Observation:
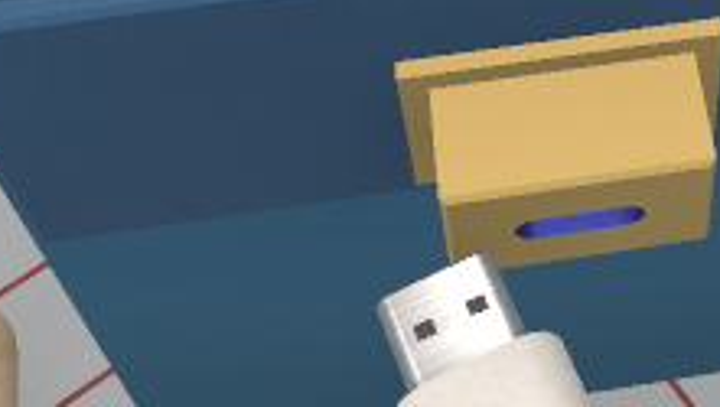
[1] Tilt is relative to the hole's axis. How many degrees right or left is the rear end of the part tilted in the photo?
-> 17° right.

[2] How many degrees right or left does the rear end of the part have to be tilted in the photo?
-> 17° left.

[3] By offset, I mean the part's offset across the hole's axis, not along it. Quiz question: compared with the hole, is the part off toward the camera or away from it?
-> Away from it

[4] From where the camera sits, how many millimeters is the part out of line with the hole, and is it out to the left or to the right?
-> 10.2 mm, to the left

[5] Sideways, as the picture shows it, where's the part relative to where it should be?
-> Too far left

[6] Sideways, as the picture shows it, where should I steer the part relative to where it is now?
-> Further right
